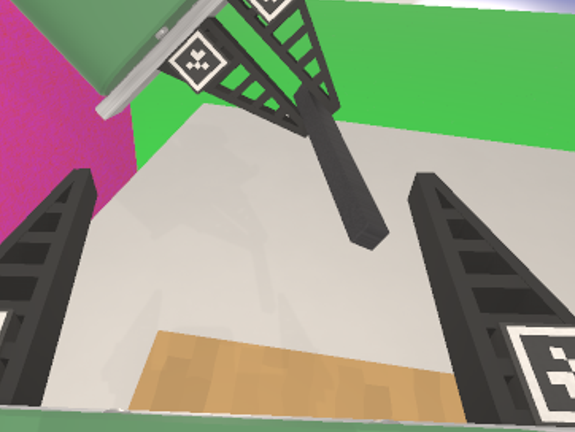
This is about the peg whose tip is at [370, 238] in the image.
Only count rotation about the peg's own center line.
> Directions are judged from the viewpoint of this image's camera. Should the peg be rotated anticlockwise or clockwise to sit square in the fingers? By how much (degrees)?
16.1 degrees clockwise
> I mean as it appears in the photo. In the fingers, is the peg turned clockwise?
No
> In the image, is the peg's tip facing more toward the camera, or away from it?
Toward
